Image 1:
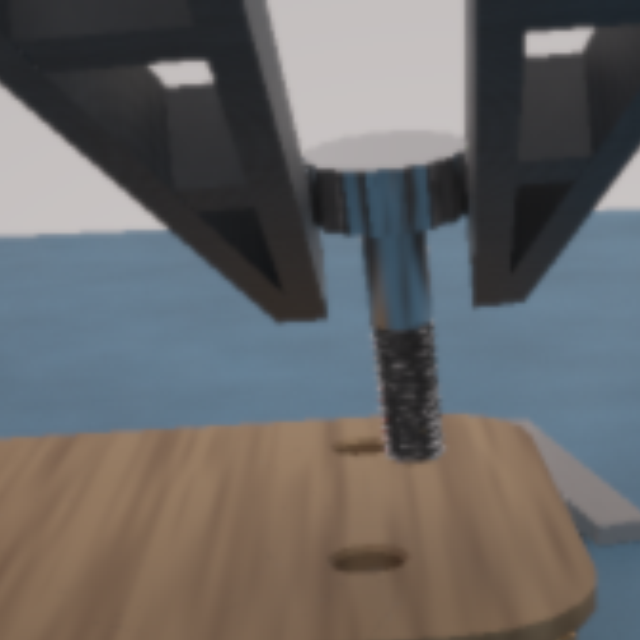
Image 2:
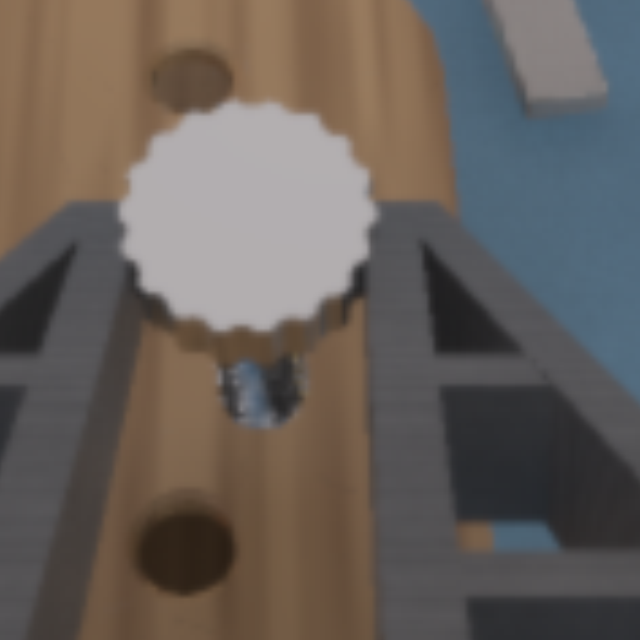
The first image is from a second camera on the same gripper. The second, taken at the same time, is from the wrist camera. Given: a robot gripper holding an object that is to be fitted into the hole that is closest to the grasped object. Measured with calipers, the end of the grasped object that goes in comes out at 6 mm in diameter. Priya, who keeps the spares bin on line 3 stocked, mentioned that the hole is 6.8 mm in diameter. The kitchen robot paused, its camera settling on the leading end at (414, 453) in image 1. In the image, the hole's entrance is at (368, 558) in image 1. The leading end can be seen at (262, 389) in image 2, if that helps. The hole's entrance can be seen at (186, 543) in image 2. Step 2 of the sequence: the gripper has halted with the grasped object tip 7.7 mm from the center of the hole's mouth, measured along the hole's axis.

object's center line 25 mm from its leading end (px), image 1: (386, 166)
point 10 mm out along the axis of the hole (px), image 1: (359, 452)
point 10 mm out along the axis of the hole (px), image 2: (182, 475)
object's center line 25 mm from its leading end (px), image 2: (248, 222)
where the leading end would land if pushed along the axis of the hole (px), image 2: (262, 443)
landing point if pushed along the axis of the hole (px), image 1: (419, 530)
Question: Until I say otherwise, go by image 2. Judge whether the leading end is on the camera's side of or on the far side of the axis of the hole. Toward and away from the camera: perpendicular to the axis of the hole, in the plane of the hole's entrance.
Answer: far side
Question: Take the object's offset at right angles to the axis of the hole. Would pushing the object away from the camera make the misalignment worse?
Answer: Yes
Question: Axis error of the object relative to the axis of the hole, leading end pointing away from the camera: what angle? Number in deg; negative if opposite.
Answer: 7
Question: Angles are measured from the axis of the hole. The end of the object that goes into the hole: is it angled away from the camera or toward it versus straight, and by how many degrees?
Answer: Away from the camera, 7°
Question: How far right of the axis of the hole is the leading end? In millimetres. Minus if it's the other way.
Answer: 5.4
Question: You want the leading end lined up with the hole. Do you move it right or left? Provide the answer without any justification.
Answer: left
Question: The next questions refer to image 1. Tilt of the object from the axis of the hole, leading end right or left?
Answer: right
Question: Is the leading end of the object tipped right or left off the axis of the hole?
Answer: right
